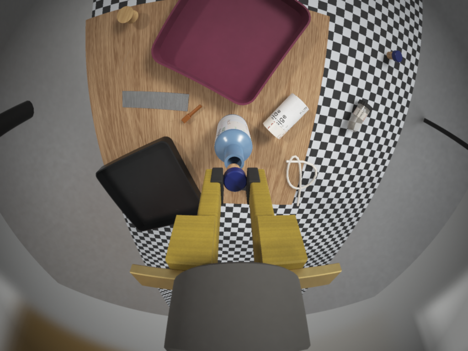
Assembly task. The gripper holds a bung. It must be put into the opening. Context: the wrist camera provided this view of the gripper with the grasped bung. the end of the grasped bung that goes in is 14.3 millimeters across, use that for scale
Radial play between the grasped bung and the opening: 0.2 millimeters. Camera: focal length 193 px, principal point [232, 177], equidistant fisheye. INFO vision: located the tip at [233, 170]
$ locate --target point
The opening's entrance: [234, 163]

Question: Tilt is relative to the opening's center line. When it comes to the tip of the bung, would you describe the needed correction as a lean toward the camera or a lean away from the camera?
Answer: Toward
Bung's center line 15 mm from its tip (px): [234, 176]
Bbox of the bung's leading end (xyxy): [226, 163, 240, 176]
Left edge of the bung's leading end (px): [226, 170]
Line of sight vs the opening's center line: 29°
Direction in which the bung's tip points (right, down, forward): [-0.06, -0.44, 0.90]
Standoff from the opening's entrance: 11.7 mm
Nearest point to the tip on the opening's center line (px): [234, 169]
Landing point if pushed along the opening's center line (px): [233, 163]
